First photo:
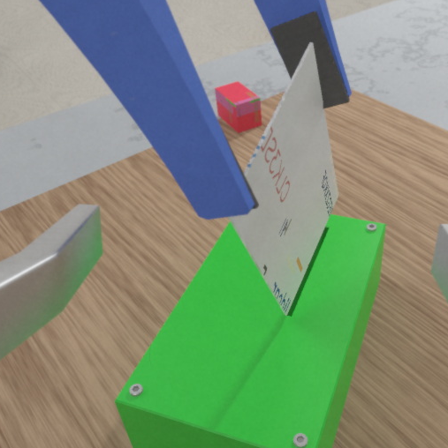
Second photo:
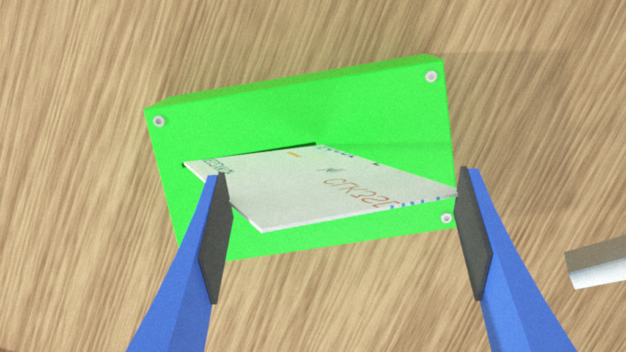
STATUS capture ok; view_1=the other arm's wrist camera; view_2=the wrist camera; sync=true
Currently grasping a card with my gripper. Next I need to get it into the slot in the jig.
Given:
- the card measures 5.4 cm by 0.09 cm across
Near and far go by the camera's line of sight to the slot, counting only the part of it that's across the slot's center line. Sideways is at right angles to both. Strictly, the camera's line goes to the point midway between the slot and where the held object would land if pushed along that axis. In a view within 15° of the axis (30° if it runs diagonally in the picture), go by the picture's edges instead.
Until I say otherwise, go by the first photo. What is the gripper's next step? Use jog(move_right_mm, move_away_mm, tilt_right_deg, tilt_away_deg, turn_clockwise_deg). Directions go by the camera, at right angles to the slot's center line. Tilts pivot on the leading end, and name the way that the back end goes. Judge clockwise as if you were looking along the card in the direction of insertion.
jog(-1.3, 6.4, 7, 25, -7)
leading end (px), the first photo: (312, 252)
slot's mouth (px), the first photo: (309, 267)
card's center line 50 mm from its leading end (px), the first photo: (293, 190)
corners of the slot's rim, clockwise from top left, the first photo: (324, 226), (328, 227), (291, 314), (286, 313)
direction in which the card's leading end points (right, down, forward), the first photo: [0.20, 0.43, 0.88]
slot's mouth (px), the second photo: (248, 155)
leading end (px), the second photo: (256, 154)
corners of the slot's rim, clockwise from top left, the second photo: (182, 163), (314, 142), (315, 147), (183, 167)
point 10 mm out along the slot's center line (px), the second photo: (244, 161)
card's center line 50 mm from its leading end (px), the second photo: (310, 180)
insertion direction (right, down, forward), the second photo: [0.02, -0.27, 0.96]
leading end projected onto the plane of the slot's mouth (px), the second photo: (261, 145)
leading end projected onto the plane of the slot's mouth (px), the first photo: (312, 278)
